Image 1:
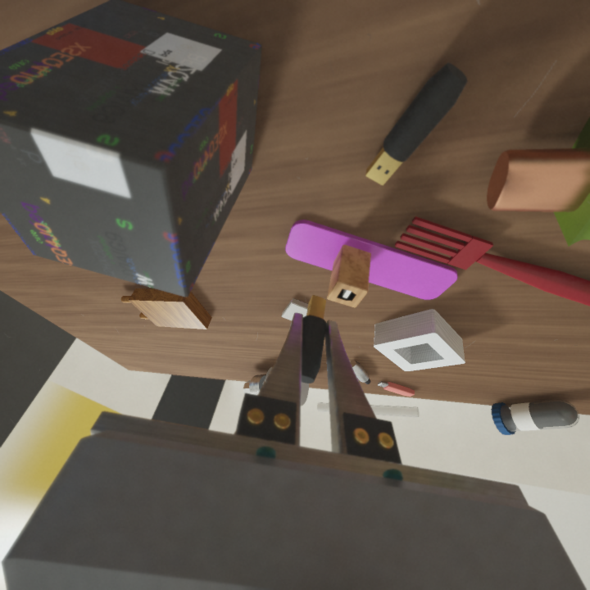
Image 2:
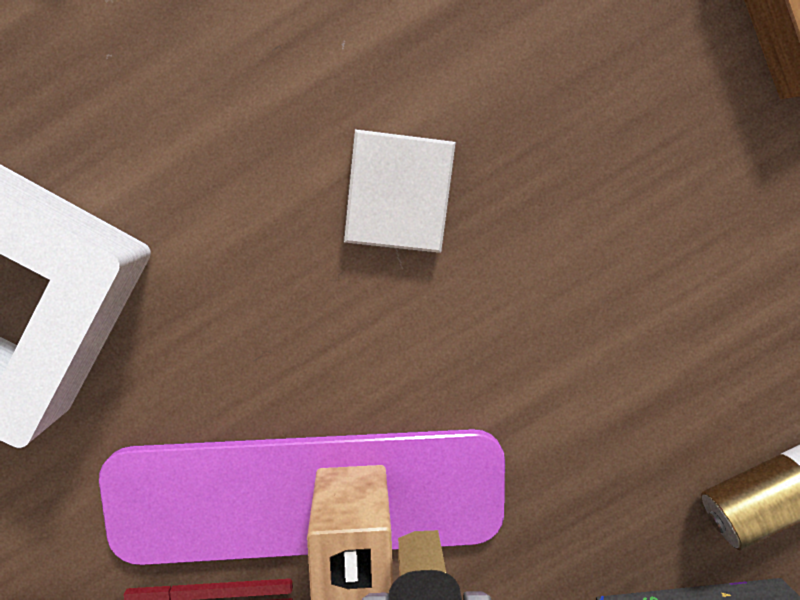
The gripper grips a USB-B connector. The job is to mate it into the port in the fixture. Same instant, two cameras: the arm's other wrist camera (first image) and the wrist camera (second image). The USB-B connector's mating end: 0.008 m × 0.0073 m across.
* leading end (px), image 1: (317, 300)
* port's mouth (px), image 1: (346, 295)
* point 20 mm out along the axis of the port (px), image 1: (342, 331)
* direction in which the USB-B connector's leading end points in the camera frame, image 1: [0.18, -0.79, 0.59]
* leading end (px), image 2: (418, 549)
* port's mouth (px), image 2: (350, 569)
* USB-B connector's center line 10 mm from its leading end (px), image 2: (423, 587)
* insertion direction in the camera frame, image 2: [-0.07, -0.21, 0.98]
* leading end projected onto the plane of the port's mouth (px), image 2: (416, 537)
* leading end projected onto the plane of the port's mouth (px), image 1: (318, 294)
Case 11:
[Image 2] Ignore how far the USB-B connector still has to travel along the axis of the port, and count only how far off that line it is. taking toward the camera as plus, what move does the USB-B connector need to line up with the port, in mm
-5.7 mm
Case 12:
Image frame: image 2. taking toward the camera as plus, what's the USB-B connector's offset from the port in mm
+5.7 mm
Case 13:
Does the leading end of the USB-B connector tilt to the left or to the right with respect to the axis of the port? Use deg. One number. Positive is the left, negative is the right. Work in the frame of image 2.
-1
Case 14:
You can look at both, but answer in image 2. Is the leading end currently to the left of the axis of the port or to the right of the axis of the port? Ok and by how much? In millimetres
right, 12.8 mm
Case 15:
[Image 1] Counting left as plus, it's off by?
13.6 mm
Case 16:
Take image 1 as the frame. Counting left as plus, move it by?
-13.6 mm
